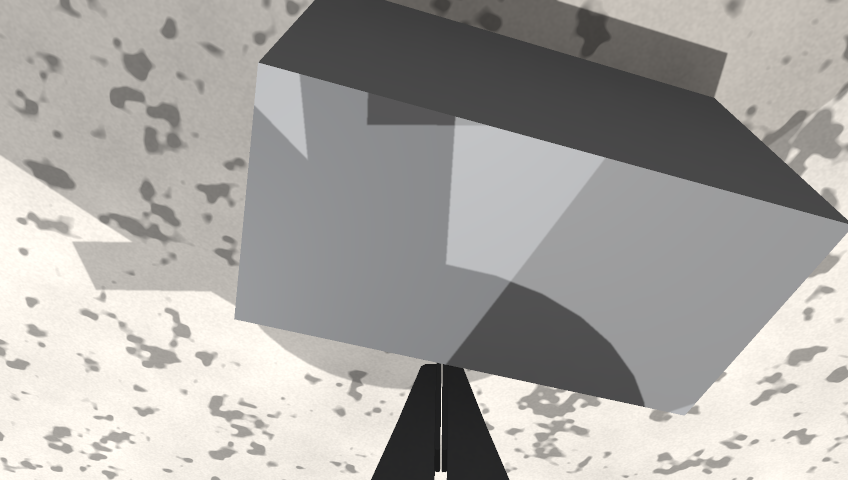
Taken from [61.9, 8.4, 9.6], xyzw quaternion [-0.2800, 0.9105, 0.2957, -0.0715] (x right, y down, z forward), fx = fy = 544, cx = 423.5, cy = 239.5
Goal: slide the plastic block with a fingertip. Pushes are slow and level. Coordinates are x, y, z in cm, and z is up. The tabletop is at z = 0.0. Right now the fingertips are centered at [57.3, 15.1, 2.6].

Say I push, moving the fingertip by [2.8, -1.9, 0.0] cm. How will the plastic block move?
It slides, and turns clockwise by about 20° (seen from above).
